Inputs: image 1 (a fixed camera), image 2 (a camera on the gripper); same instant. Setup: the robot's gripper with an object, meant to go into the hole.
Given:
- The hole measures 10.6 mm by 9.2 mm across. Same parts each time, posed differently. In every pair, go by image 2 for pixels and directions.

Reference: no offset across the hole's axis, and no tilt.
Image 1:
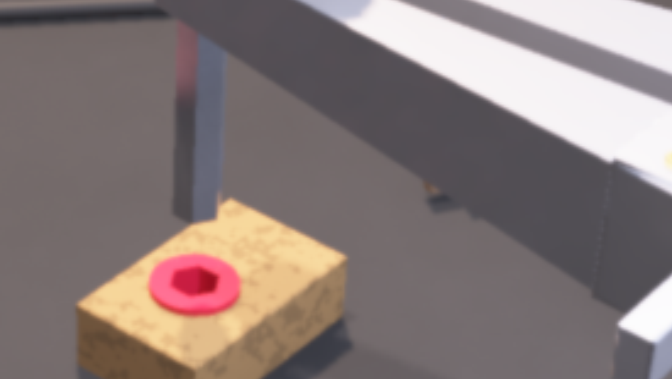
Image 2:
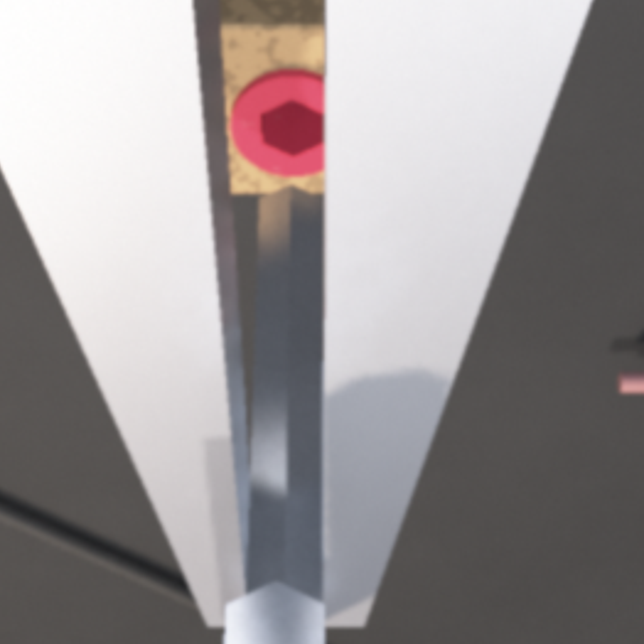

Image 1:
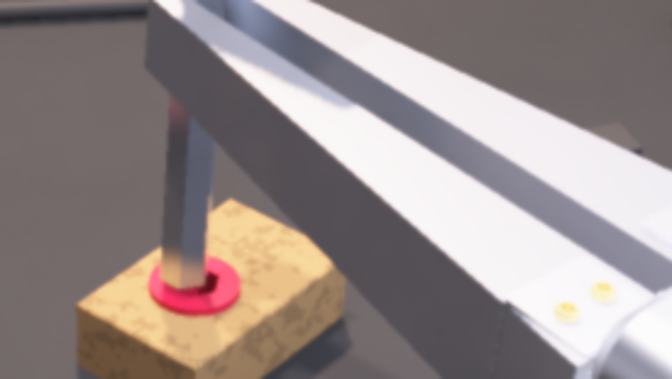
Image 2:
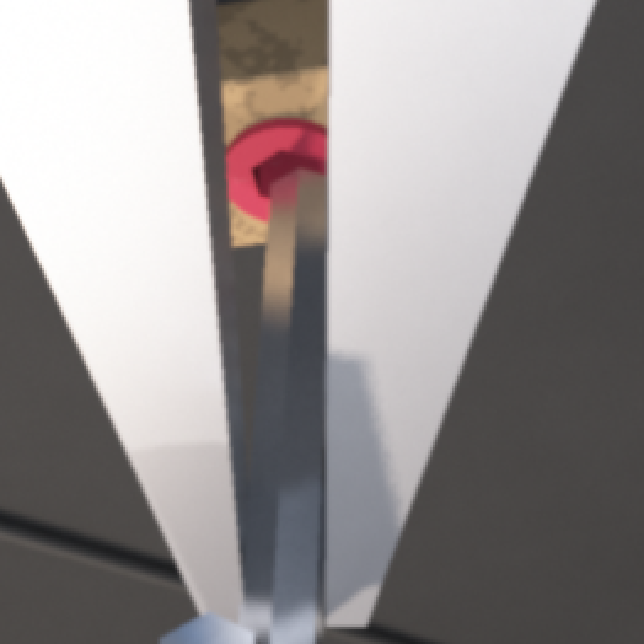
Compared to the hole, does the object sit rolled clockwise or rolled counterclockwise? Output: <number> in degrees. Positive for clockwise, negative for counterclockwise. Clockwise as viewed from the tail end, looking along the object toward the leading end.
0

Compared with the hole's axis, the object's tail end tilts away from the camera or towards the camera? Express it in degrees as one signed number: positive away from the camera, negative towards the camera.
1

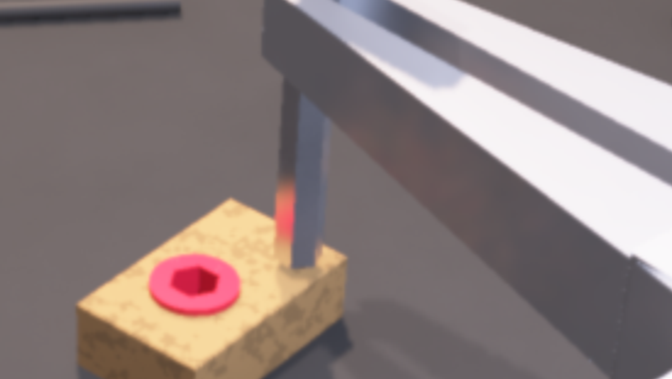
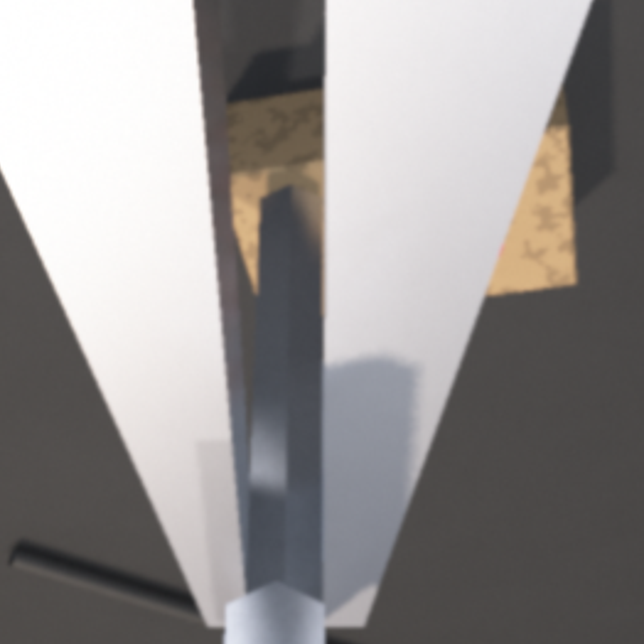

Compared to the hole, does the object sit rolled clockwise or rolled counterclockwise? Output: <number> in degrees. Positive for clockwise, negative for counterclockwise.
11

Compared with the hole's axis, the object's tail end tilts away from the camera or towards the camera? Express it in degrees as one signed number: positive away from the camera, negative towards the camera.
0

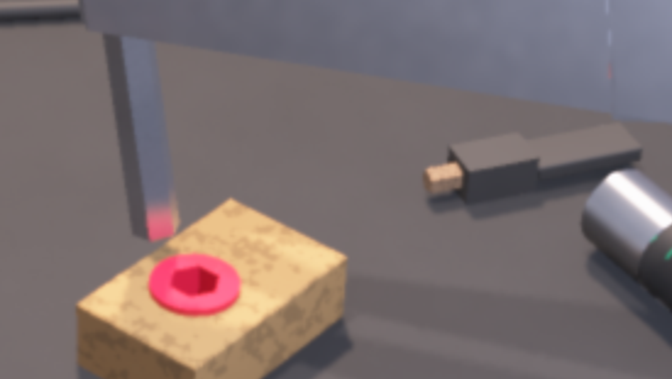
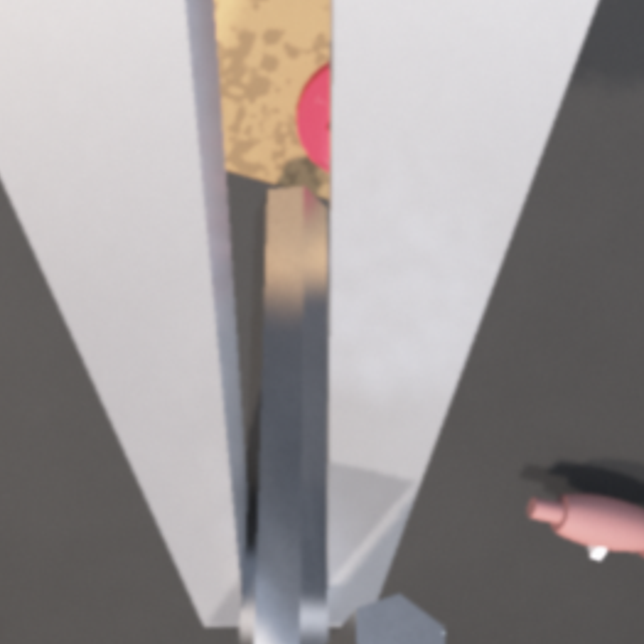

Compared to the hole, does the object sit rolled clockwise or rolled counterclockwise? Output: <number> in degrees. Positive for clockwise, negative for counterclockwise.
2

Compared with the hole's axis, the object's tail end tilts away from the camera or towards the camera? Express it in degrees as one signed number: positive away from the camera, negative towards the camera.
9

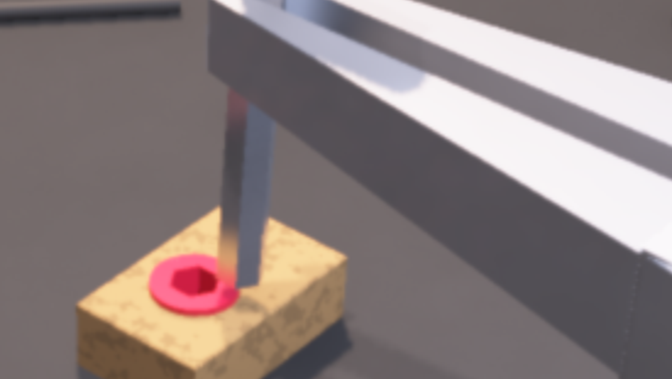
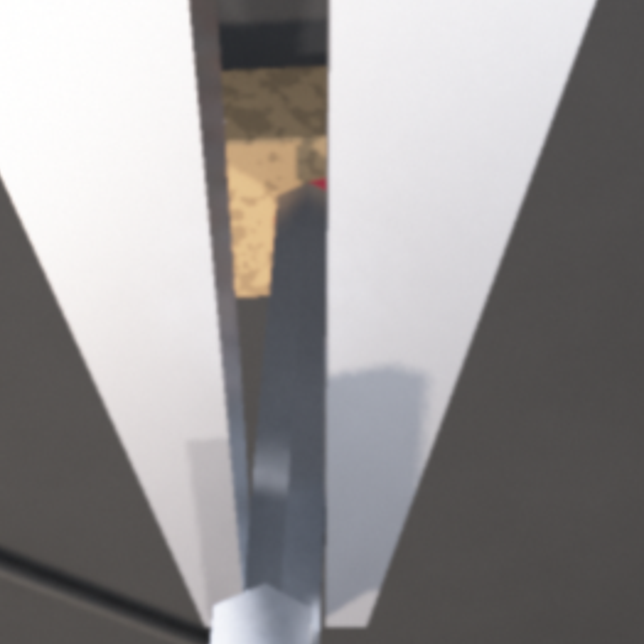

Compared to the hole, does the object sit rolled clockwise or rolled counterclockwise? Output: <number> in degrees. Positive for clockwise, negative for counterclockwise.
3

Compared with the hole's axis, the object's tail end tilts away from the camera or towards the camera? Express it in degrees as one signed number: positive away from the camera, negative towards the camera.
0
